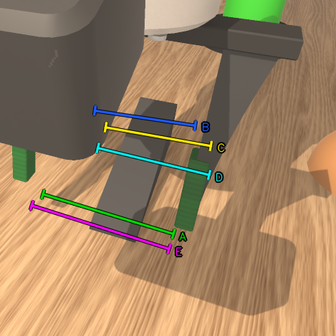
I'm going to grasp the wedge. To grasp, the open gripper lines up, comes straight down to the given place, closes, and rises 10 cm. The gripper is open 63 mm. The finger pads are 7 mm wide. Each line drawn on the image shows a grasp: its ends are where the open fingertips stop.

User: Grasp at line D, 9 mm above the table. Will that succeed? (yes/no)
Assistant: yes
